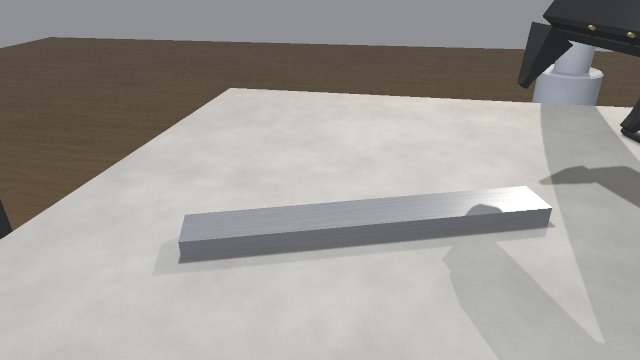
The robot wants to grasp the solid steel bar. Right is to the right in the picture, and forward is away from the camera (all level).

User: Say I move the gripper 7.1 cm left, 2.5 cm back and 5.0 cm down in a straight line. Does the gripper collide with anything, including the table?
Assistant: No.
